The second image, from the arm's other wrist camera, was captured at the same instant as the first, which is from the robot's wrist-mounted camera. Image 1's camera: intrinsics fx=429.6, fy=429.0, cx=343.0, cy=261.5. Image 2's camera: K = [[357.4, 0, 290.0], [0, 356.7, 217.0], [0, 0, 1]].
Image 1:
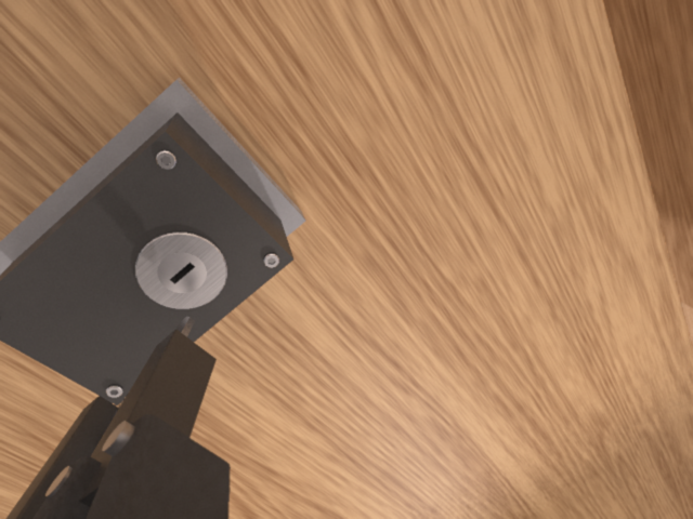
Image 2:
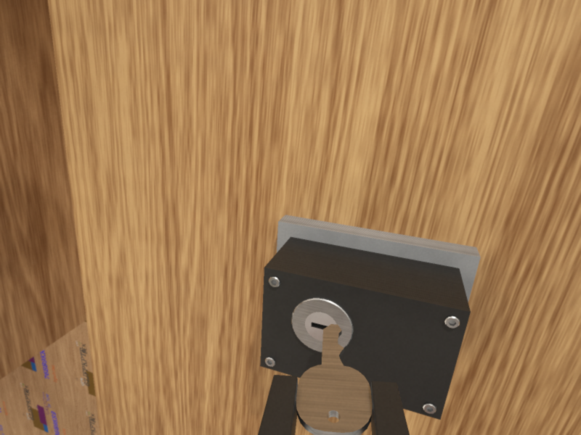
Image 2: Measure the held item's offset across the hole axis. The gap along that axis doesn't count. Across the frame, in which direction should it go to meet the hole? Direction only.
left
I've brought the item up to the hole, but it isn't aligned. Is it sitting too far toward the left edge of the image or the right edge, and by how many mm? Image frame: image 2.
The right edge, 5.0 mm
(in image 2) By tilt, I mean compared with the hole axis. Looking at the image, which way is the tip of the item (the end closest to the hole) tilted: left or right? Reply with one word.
left
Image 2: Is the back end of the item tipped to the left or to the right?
right
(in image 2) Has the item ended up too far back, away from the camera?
No
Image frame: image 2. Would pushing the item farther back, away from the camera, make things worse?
No
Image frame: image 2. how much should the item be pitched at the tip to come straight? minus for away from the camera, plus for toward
-5°
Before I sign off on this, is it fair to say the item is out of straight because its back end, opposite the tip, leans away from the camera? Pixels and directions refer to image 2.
Yes
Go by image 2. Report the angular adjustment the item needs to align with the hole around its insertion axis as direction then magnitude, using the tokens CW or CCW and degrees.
CW 5
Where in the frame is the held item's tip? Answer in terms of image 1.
(186, 320)
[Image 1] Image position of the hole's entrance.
(182, 273)
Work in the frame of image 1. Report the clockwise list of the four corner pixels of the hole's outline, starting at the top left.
(169, 279), (189, 261), (195, 266), (175, 284)
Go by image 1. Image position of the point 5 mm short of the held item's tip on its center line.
(181, 330)
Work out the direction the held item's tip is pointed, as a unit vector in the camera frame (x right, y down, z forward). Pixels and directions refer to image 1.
[0.00, -0.47, 0.88]
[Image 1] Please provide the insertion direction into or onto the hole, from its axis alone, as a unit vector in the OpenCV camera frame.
[-0.24, -0.44, 0.86]
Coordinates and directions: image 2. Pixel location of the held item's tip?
(334, 326)
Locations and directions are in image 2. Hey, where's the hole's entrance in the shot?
(321, 326)
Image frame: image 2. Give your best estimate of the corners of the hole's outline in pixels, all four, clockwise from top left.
(311, 321), (331, 327), (330, 331), (311, 326)
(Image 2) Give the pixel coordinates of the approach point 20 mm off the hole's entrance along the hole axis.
(309, 356)
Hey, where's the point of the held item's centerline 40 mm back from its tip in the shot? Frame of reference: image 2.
(333, 422)
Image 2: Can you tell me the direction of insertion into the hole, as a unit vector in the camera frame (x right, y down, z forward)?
[0.31, -0.31, 0.90]
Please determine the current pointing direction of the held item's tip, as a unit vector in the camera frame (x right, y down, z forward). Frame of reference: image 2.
[0.12, -0.46, 0.88]
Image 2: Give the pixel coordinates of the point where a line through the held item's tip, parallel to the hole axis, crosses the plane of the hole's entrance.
(339, 312)
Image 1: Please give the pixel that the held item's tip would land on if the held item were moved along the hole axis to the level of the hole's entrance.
(188, 303)
